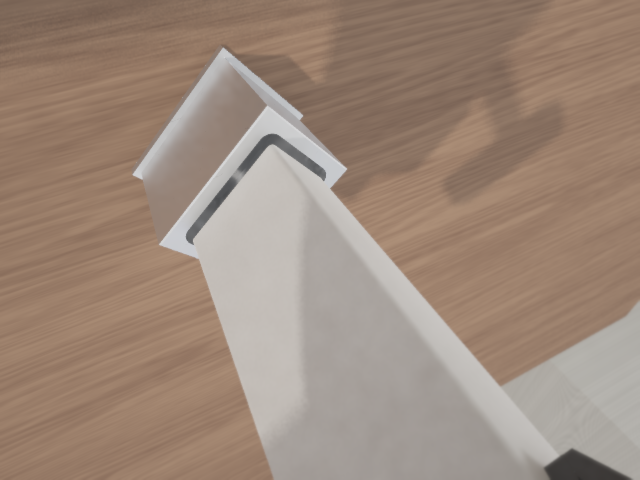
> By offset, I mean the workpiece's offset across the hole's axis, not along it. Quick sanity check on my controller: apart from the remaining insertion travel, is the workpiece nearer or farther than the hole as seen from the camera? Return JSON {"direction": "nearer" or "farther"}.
{"direction": "nearer"}
